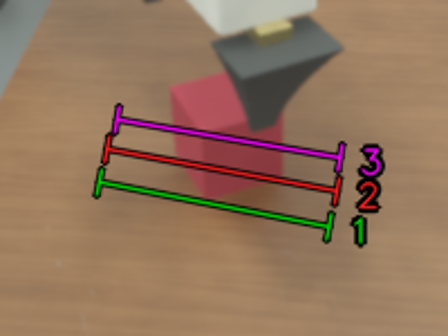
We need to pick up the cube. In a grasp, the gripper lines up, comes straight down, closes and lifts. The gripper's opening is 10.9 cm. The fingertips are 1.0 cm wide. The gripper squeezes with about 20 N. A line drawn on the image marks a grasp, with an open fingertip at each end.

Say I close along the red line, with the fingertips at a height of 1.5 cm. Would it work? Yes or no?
No
